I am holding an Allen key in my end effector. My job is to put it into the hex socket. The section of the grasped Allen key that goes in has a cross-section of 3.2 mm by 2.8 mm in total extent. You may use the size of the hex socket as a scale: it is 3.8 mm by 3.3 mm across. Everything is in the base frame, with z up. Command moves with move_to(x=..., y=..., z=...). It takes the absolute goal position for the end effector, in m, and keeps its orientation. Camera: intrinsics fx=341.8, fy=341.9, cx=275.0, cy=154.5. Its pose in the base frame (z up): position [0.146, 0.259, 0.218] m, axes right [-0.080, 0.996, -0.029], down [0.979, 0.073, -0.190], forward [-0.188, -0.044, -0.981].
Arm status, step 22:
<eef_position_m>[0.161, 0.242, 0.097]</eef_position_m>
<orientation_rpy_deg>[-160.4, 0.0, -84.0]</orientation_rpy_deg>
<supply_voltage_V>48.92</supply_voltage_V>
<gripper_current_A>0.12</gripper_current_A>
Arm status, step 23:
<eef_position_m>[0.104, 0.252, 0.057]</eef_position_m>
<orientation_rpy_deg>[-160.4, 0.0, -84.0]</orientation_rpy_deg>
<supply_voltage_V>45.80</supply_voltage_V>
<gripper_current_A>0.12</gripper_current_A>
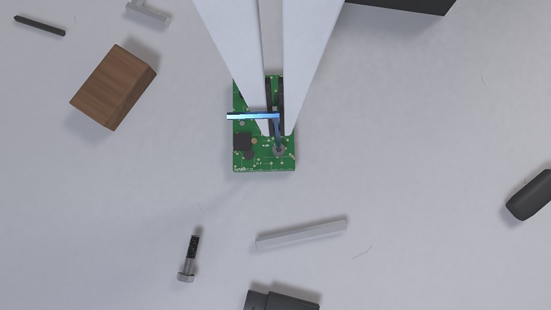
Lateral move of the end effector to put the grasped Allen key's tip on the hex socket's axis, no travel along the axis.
move_to(x=0.104, y=0.252, z=0.057)
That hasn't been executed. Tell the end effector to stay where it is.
move_to(x=0.104, y=0.252, z=0.057)
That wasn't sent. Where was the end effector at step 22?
[0.161, 0.242, 0.097]
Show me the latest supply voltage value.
45.80 V
